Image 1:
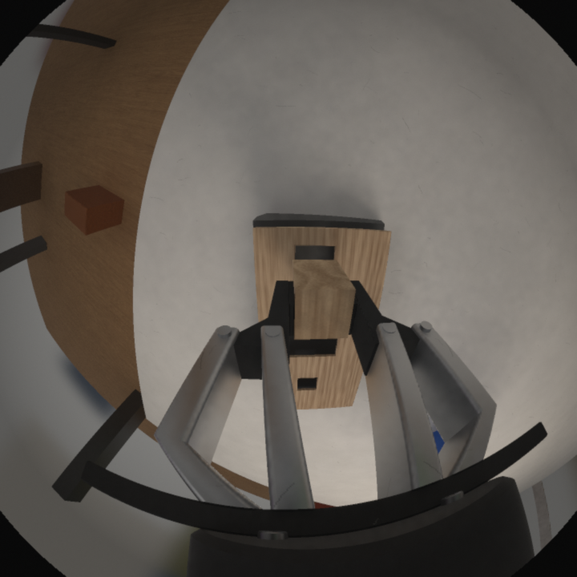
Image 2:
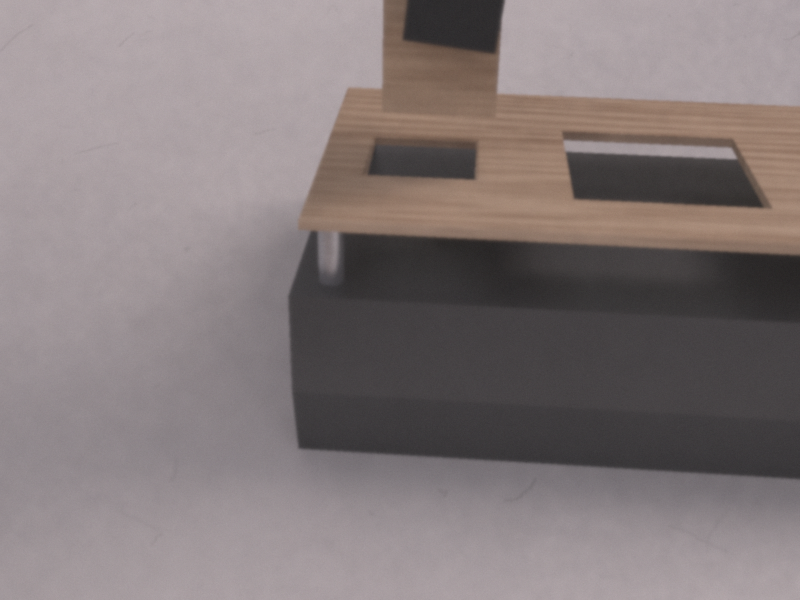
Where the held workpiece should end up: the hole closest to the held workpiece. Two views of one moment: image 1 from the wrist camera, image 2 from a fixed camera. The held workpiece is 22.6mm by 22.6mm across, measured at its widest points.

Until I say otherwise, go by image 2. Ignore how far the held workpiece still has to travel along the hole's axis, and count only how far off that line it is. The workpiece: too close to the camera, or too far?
Too close
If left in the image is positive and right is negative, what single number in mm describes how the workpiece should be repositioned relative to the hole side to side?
+3 mm
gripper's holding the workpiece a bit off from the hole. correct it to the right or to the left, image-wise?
to the left
